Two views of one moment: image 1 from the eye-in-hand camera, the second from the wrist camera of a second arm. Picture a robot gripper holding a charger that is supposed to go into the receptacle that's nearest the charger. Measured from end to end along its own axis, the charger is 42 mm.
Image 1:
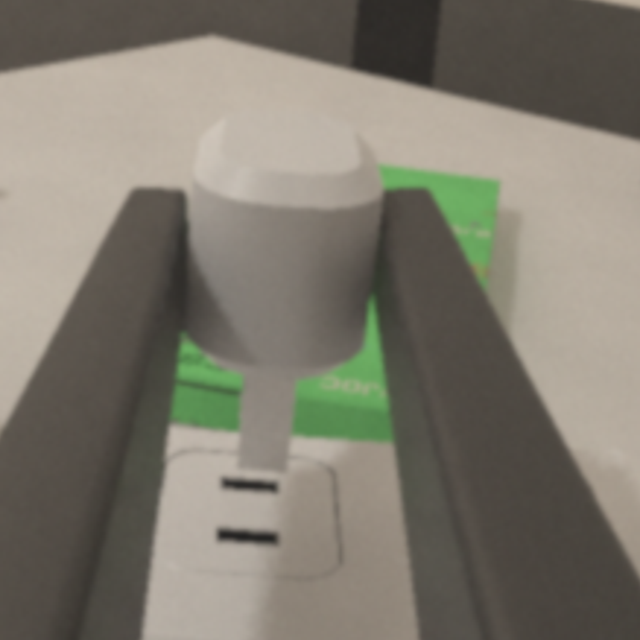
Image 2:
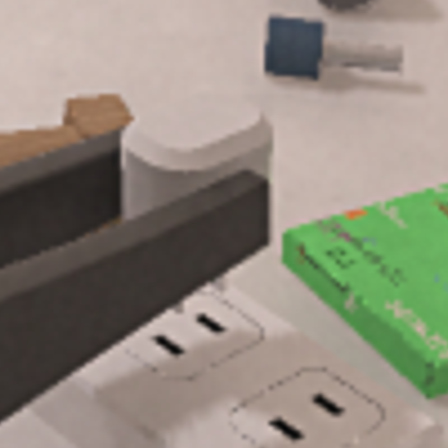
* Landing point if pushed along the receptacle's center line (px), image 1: (256, 511)
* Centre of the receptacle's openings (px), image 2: (189, 334)
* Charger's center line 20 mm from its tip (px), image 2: (196, 217)
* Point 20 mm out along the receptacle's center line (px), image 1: (260, 381)
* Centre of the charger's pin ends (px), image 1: (262, 444)
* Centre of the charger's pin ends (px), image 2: (193, 297)

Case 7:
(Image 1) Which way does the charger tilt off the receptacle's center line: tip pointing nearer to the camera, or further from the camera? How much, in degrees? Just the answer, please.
0 degrees

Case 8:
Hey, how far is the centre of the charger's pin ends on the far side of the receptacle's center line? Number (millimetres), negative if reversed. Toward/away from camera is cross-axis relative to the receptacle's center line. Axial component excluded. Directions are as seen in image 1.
-0.2
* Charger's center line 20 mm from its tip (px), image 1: (275, 307)

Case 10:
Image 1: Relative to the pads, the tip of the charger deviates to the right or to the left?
Left
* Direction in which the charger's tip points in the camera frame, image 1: [-0.08, 0.98, 0.18]
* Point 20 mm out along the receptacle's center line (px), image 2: (192, 259)
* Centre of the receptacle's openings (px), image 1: (248, 510)
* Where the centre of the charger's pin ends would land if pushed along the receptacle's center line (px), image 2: (191, 336)
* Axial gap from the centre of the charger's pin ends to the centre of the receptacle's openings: 10.7 mm
